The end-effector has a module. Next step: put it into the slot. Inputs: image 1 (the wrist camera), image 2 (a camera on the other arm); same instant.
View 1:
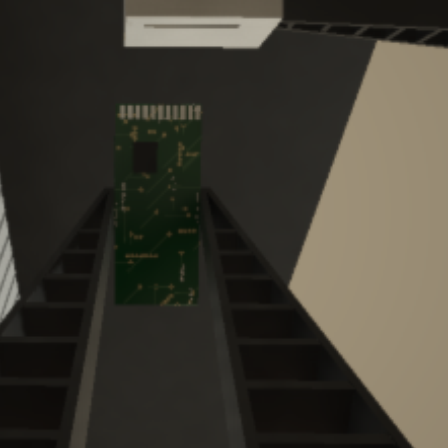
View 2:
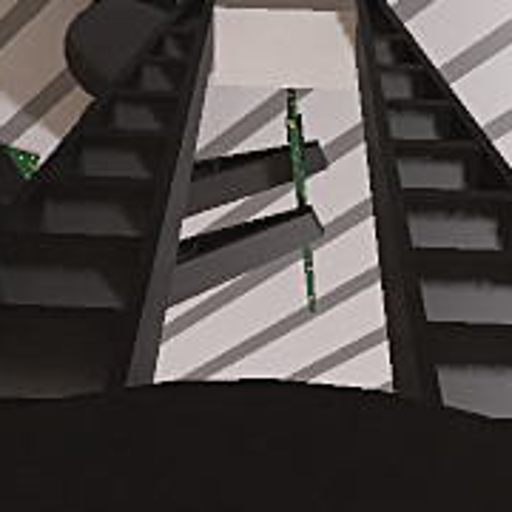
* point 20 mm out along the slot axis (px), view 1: (191, 104)
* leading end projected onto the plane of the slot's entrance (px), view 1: (158, 35)
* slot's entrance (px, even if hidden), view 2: (256, 34)
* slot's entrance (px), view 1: (191, 26)
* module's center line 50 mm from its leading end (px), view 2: (309, 264)
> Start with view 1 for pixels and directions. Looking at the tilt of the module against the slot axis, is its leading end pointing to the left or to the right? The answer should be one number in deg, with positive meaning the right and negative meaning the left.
1.0
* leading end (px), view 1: (158, 104)
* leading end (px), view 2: (290, 92)
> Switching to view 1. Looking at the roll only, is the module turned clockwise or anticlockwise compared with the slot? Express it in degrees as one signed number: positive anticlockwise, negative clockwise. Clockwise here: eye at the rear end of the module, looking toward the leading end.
-1.7
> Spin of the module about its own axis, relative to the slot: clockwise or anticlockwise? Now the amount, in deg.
clockwise, 1.7°
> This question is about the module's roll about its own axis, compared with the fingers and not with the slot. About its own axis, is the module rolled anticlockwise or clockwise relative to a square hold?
clockwise
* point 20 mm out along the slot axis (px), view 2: (255, 116)
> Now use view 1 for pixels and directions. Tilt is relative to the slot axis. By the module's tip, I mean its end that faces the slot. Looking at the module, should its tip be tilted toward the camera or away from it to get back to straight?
away
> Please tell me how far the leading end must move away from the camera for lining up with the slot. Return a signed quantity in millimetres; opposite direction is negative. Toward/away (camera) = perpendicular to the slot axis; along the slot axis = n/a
-6.7
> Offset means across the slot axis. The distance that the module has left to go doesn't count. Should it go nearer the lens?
Yes
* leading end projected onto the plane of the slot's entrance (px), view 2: (292, 19)
